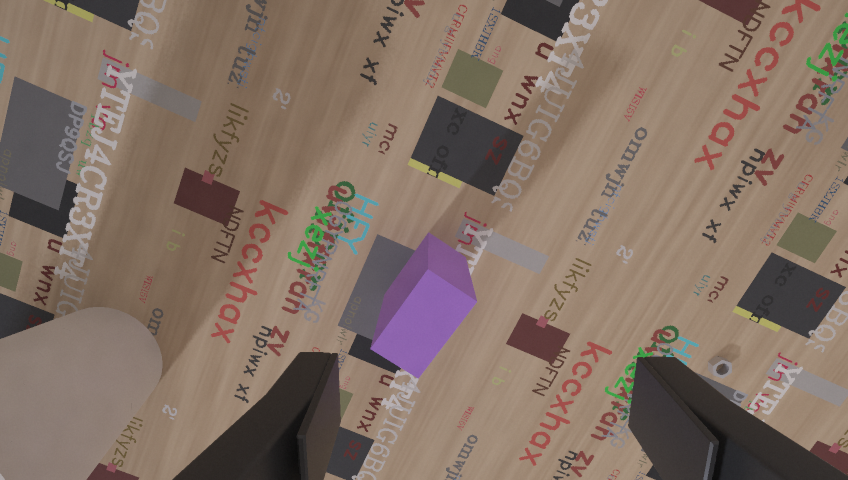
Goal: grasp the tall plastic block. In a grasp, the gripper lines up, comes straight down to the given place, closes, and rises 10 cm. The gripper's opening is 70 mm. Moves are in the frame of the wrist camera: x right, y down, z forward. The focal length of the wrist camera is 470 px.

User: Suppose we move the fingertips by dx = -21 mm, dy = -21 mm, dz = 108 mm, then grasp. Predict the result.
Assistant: It's held firmly, and lifts cleanly.

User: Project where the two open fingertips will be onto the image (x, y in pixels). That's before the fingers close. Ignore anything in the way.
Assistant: [336, 271] and [484, 272]
